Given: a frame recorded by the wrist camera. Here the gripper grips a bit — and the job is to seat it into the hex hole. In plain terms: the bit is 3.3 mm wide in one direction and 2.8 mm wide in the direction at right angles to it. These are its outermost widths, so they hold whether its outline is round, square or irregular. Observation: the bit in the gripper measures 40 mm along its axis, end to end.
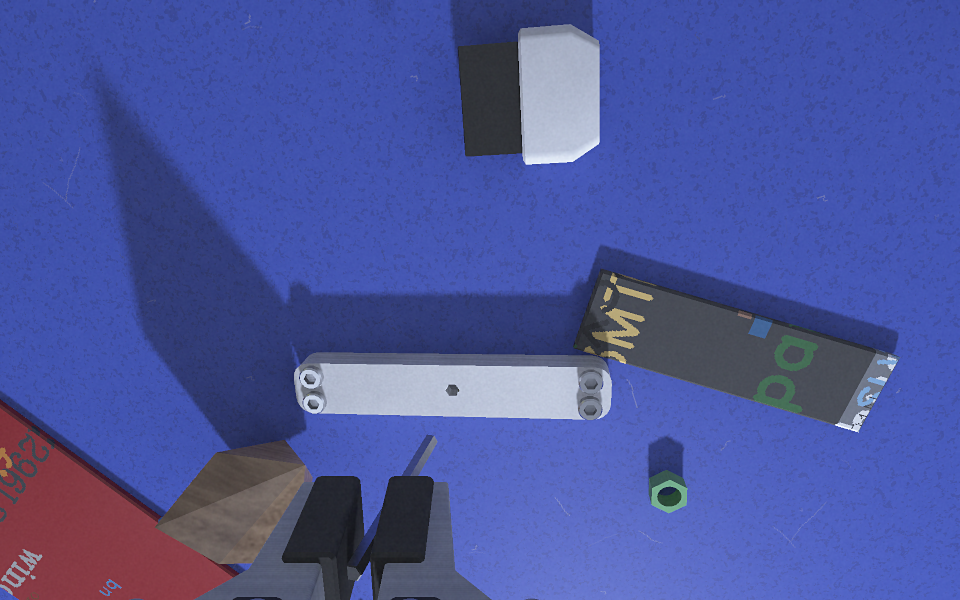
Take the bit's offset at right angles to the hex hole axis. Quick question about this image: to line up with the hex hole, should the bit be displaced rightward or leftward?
It should be displaced rightward.
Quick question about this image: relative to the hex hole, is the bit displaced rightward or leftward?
It's displaced leftward.
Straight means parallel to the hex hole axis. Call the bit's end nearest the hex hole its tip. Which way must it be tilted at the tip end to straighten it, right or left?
left
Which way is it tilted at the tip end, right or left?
right
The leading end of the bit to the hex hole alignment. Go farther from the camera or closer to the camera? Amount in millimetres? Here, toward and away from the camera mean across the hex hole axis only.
2.8 mm farther
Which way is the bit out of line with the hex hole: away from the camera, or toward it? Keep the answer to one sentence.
It is out of line toward the camera.
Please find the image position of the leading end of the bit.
[430, 440]
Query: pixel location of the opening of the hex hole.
[452, 390]
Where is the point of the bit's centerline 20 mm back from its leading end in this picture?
[398, 494]
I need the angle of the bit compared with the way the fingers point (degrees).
13
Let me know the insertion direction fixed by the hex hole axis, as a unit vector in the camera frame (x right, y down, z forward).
[0.10, -0.30, 0.95]
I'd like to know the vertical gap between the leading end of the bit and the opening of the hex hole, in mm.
30.5
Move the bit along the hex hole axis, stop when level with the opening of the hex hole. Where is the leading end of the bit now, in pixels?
[451, 380]
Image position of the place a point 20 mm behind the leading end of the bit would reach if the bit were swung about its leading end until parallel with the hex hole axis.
[411, 497]
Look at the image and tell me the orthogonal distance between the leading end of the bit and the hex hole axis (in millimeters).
3.0
